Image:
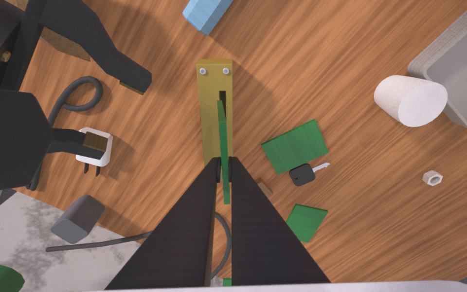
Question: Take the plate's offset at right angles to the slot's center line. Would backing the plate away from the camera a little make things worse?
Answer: No
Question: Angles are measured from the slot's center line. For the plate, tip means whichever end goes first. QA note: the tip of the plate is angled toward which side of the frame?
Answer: Left
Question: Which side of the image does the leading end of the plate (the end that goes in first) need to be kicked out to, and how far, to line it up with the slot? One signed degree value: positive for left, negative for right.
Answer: -3°
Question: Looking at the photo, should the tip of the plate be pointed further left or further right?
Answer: It should be pointed further right.
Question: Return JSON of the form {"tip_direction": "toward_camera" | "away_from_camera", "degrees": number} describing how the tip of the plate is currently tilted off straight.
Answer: {"tip_direction": "away_from_camera", "degrees": 9}
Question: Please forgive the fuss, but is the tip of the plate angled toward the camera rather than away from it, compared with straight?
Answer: No
